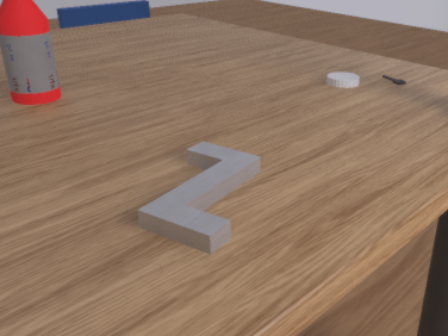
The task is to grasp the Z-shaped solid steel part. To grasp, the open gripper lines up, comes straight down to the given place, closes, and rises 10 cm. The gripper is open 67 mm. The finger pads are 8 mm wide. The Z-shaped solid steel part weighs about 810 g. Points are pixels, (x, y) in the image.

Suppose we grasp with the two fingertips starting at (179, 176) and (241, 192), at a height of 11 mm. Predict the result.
It's held firmly, and lifts cleanly.
